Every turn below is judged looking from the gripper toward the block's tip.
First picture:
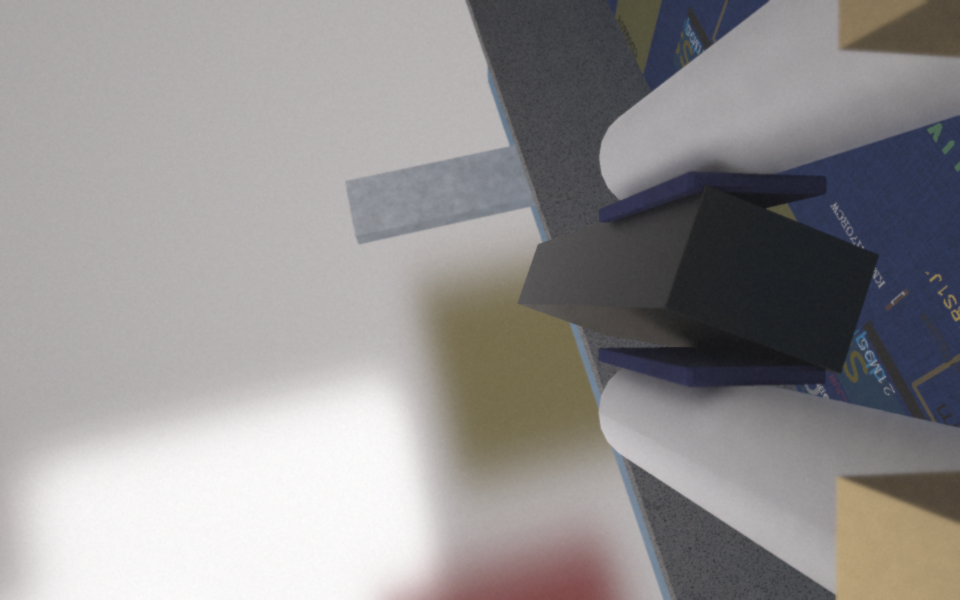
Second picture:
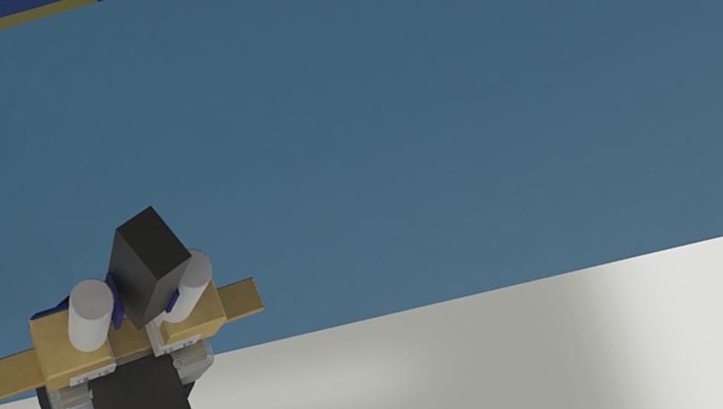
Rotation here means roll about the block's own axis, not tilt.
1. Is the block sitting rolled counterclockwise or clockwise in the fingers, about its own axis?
clockwise
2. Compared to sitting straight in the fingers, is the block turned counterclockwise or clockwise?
clockwise
